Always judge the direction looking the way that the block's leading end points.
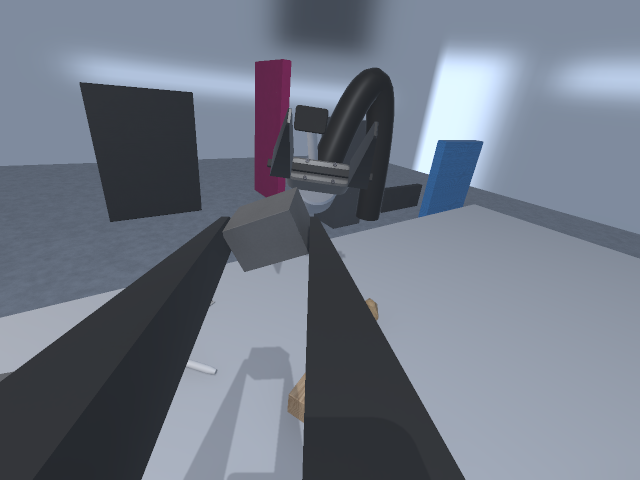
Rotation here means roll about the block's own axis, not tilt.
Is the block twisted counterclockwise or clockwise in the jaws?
Counterclockwise
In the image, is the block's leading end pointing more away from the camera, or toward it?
Away
